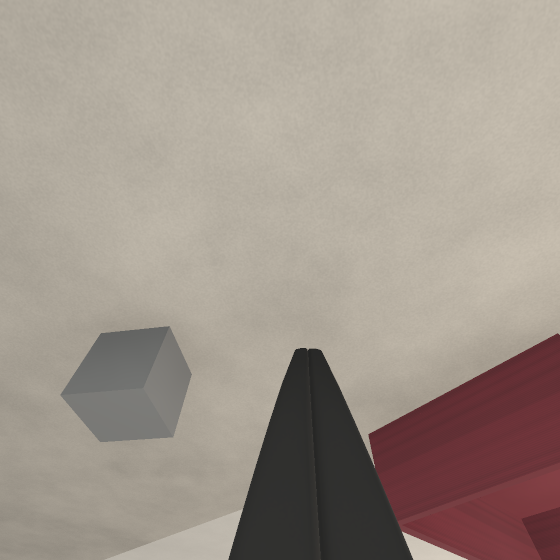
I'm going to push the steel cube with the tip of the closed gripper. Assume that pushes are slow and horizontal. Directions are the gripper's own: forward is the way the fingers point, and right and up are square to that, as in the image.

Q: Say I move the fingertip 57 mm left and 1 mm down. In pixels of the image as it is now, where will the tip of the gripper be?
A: [150, 353]

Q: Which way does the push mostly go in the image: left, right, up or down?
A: left

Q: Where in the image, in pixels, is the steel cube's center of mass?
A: [135, 383]

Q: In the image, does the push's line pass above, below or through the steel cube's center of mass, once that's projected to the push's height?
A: Above it

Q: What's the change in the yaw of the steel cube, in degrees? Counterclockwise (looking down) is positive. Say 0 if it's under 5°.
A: 33

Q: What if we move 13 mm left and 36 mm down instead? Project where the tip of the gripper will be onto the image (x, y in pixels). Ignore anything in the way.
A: [270, 413]

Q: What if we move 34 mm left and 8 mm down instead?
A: [214, 368]
